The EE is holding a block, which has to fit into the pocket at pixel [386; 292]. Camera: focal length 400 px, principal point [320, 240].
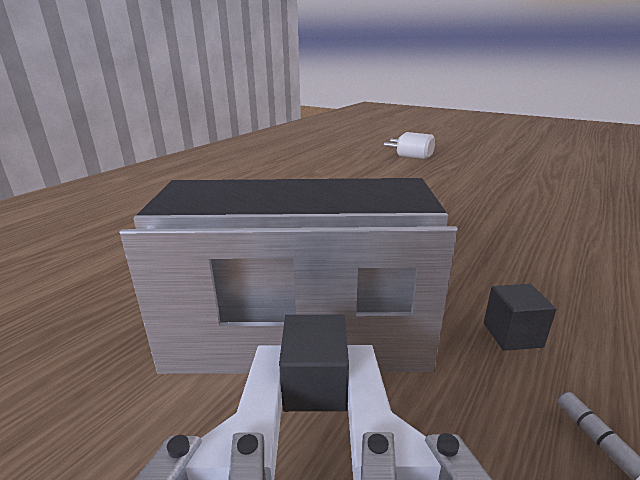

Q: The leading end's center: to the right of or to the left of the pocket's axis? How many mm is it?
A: left, 25 mm
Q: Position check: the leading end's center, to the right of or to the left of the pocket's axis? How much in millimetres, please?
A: left, 25 mm
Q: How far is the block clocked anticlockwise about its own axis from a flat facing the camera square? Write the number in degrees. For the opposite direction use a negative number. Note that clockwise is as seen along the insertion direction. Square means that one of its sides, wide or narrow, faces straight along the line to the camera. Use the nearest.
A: 2
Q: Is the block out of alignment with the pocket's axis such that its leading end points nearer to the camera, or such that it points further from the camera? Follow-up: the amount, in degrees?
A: 0 deg
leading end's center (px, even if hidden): [315, 336]
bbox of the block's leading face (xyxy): [287, 314, 342, 356]
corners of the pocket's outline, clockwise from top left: [358, 268], [418, 267], [412, 315], [356, 316]
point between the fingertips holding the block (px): [315, 357]
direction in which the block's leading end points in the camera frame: [0.00, -0.46, 0.89]
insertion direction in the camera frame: [0.00, -0.46, 0.89]
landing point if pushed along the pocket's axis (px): [316, 302]
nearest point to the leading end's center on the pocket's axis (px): [394, 326]
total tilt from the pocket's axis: 0 deg
